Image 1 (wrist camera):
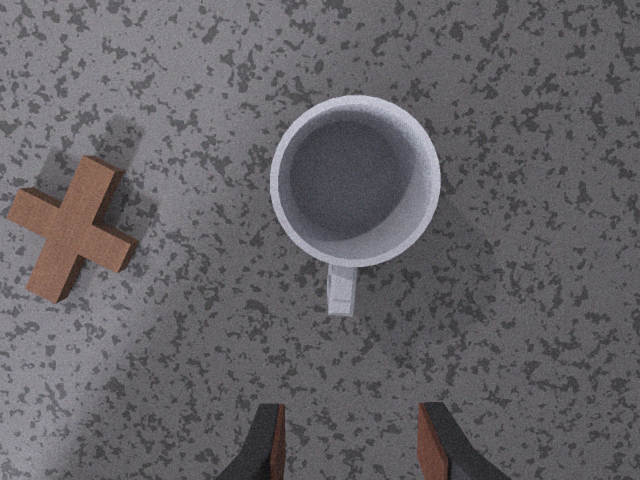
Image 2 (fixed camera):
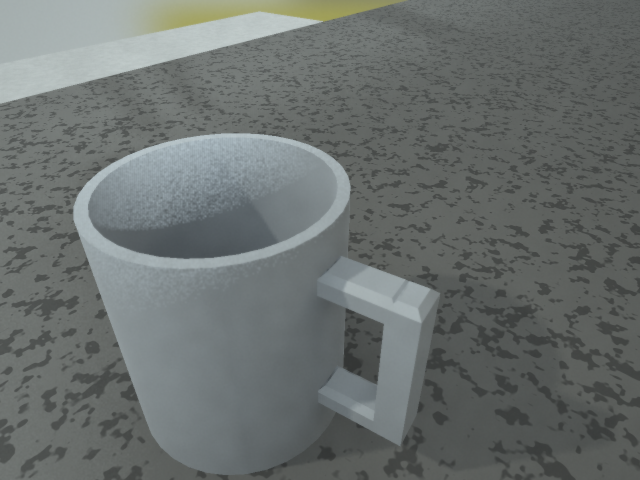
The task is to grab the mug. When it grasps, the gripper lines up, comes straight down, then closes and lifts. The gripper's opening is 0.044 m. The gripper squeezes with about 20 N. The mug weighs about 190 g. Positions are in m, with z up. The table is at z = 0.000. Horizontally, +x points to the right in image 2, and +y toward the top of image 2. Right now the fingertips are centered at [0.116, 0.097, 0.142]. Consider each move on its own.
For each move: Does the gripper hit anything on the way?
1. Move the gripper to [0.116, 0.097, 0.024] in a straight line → No.
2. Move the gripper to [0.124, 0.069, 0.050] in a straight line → No.
